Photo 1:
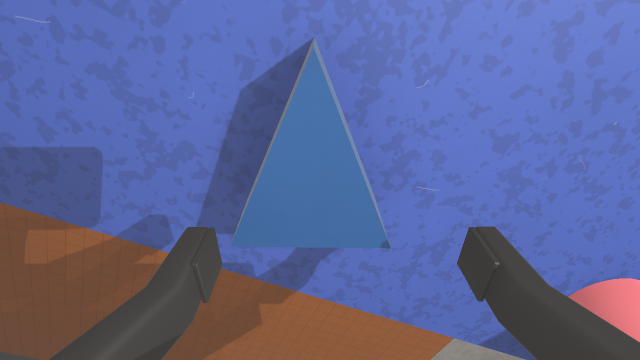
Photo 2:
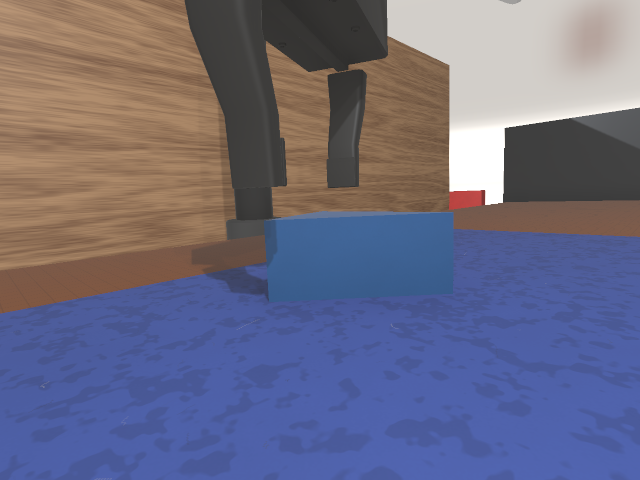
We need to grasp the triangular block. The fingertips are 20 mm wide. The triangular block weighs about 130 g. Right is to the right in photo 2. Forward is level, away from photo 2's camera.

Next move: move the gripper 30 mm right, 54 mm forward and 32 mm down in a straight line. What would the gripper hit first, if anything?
The triangular block
